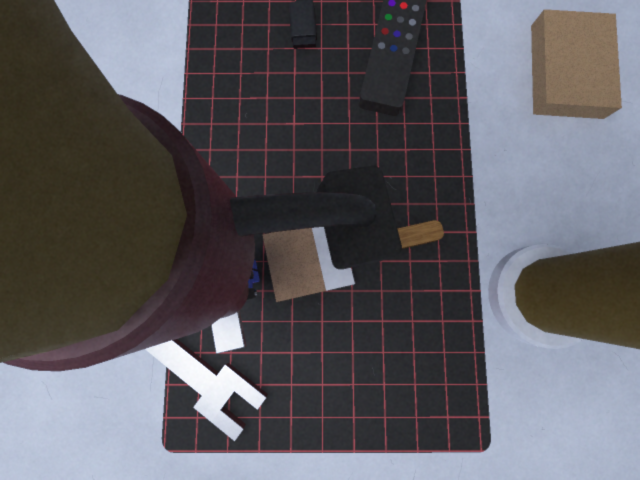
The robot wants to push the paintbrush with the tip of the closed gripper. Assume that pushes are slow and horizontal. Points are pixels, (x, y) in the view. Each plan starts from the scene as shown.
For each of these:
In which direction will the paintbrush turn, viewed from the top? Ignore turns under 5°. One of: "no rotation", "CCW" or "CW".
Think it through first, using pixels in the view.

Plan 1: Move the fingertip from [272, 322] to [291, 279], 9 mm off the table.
Center of mass: [336, 253]
Looking along the push, its line passes 27 mm left of the center of mass.
Pushing on the left turns it clockwise.
Answer: CW

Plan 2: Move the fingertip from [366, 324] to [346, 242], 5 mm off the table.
Center of mass: [336, 253]
Looking along the push, its line passes 11 mm right of the center of mass.
Pushing on the right turns it counterclockwise.
Answer: CCW

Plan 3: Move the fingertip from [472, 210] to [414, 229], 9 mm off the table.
Center of mass: [336, 253]
Looking along the push, its line passes 1 mm left of the center of mass.
That leaves almost no lever to turn it.
Answer: no rotation

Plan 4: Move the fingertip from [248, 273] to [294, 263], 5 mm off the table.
Center of mass: [336, 253]
The line of the push goes through the center of mass.
That leaves almost no lever to turn it.
Answer: no rotation

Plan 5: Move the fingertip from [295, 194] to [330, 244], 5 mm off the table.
Center of mass: [336, 253]
The line of the push goes through the center of mass.
That leaves almost no lever to turn it.
Answer: no rotation
